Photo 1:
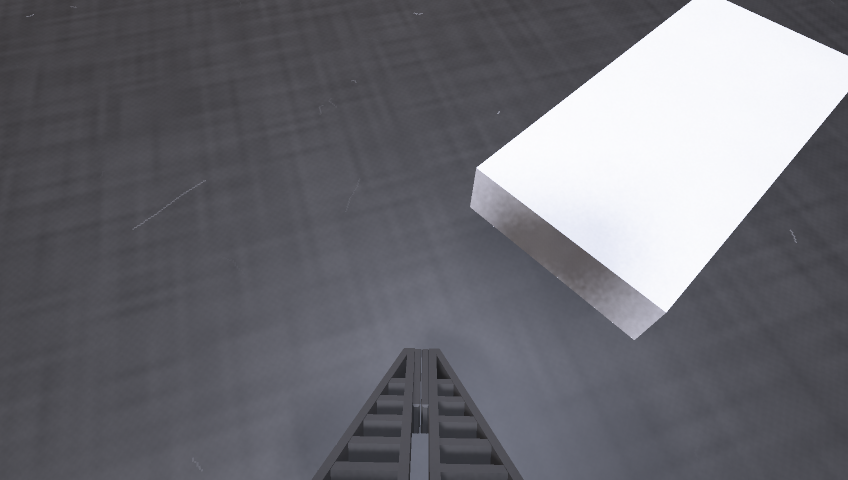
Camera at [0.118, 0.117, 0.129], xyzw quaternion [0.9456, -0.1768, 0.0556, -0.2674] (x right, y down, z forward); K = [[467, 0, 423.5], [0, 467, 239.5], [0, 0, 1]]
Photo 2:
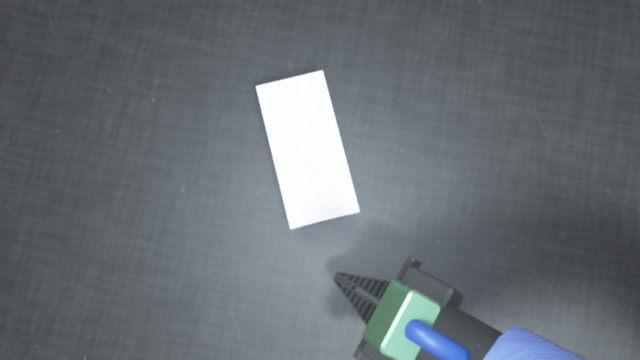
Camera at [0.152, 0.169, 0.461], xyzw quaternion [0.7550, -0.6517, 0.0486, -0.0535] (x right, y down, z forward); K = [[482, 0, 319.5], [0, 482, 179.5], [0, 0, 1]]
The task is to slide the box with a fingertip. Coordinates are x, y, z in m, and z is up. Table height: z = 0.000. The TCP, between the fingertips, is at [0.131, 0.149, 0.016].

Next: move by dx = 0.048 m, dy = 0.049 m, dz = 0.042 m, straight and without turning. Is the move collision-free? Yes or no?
Yes

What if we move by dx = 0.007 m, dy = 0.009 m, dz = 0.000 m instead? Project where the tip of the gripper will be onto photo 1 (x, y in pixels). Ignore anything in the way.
[435, 318]

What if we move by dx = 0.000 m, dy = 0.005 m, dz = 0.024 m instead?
[413, 301]

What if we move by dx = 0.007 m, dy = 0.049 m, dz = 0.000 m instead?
[383, 200]

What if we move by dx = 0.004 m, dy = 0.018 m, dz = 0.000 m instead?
[411, 293]

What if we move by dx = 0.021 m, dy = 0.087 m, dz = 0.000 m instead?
[387, 106]

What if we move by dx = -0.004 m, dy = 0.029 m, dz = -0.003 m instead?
[371, 273]
